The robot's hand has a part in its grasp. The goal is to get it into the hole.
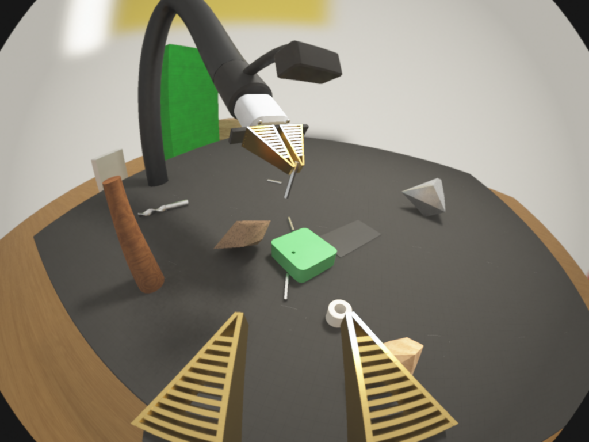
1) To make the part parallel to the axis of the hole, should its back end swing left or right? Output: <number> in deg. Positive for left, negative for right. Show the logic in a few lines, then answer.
Tip at (285, 197)
30 mm back along its center line: (295, 168)
If it were straight, that would be at (287, 168)
The difference has a component of 7.8 px right
At about 1.08 px/mm, that's 7.8 / 1.08 = 7.2 mm
Its back end leans asin(7.2 / 30) = 14° that way, so its tip points left
Answer: 14
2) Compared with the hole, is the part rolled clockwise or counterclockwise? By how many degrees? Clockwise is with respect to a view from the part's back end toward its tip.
Can't tell exactly from this view: somewhere between 42° clockwise and 44° counterclockwise. I'd look again from closer, or from another side.
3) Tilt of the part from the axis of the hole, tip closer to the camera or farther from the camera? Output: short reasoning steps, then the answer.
If it were straight, the part would be seen about 64° from end-on
It's seen about 76° from end-on
Its back end leans 76 - 64 = 12° farther from the camera, so its tip points closer to the camera
Answer: Closer
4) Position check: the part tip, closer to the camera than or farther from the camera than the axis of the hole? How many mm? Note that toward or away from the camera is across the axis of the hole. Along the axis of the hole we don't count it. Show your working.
Tip at (285, 197), hole at (293, 252)
Gap along the axis ≈ 68.6 mm
Pushed straight in, it lands at (284, 252)
Its miss has a component of 0.2 px closer to the camera
Scale that way ≈ 0.56 px/mm
Offset = 0.2 / 0.56 = 0.4 mm
Answer: 0.4 mm closer
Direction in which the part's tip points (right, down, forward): [-0.29, 0.90, 0.33]
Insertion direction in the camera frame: [-0.05, 0.85, 0.53]
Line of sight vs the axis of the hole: 50°
